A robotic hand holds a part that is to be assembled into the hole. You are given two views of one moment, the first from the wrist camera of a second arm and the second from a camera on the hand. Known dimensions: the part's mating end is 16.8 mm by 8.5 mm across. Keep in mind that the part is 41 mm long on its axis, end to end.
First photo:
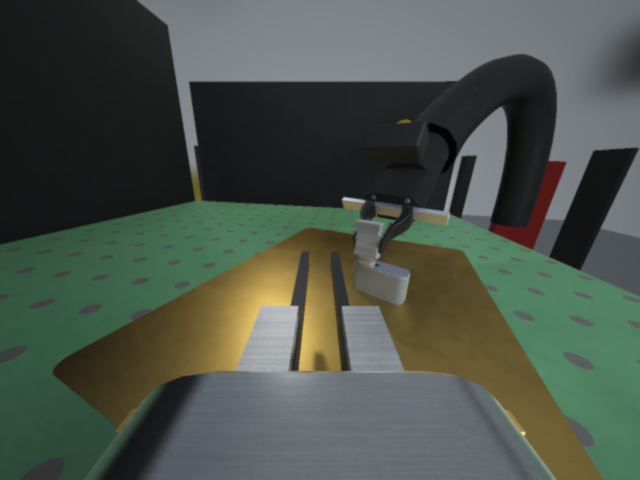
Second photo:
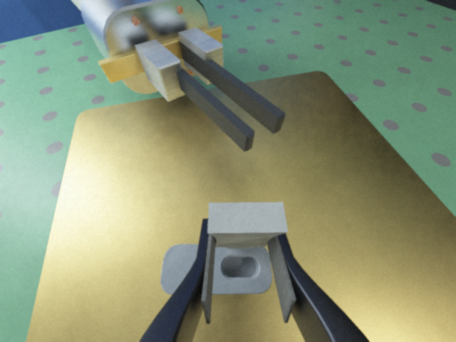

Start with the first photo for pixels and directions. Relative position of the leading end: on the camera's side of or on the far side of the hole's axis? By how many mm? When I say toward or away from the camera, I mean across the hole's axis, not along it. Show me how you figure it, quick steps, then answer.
Leading end at (365, 264), hole at (369, 263)
Gap along the axis ≈ 2.5 mm
Pushed straight in, it lands at (365, 267)
Its miss has a component of 4.8 px towards the camera
Scale that way ≈ 0.43 px/mm
Offset = 4.8 / 0.43 = 11.2 mm
Answer: Camera's side, 11.2 mm
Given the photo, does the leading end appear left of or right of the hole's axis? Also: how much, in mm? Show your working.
Leading end at (365, 264), hole at (369, 263)
Gap along the axis ≈ 2.5 mm
Pushed straight in, it lands at (365, 267)
Its miss has a component of 4.0 px left
Scale that way ≈ 1.06 px/mm
Offset = 4.0 / 1.06 = 3.8 mm
Answer: Left, 3.8 mm
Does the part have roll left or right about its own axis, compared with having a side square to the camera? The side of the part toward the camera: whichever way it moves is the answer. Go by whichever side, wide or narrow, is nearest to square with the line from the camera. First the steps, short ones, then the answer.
Across its leading end, its midline runs from (358, 262) to (373, 267)
Square to the camera, that would run from (357, 263) to (374, 265)
So it's rolled about 23° left
Answer: Left
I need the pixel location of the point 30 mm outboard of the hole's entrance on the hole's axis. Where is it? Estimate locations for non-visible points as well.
(373, 234)
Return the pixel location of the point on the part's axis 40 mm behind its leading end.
(369, 223)
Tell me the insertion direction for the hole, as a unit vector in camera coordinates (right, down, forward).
[-0.03, 0.95, 0.33]
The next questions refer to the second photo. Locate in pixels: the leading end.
(238, 239)
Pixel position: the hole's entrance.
(240, 266)
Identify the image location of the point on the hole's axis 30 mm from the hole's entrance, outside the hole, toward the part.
(245, 264)
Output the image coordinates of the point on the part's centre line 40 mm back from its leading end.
(246, 218)
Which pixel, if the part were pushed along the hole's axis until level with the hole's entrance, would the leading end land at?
(238, 240)
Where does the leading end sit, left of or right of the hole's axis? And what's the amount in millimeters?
Left, 0.7 mm
